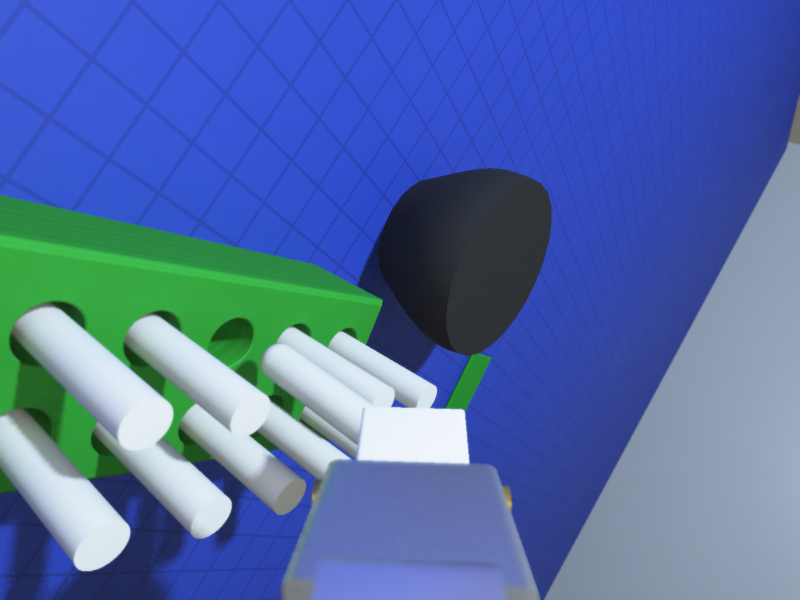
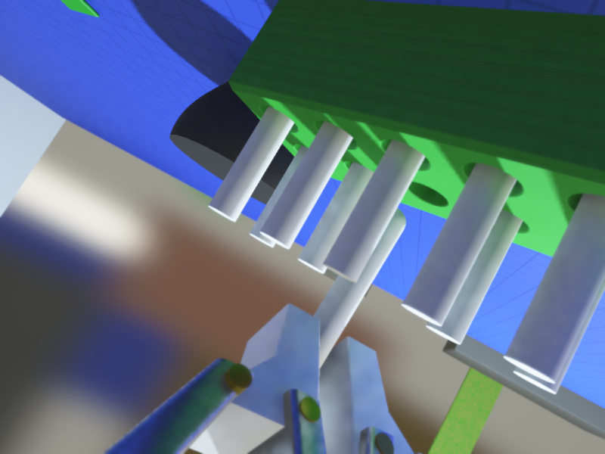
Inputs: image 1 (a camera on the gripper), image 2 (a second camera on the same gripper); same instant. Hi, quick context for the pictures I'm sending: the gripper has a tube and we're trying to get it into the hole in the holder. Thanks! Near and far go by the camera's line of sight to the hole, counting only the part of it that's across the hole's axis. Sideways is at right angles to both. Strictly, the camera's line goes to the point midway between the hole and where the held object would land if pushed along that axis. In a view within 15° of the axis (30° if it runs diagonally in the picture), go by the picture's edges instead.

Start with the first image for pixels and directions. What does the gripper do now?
Tilt the tube's rear end 2.5° closer to the camera, pivoting on its leading end. Move the tube 2 mm down in the image and 5 mm closer to the camera. Then guide it straight in.
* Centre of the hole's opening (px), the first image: (232, 343)
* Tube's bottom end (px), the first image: (267, 353)
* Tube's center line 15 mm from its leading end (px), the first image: (314, 387)
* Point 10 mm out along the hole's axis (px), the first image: (261, 363)
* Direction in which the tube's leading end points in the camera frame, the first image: [-0.76, -0.43, 0.50]
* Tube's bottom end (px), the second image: (397, 209)
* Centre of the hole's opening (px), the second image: (425, 194)
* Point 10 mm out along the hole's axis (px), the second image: (407, 228)
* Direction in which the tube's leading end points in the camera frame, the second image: [0.54, -0.83, 0.14]
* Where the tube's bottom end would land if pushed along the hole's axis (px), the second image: (408, 189)
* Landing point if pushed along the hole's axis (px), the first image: (250, 342)
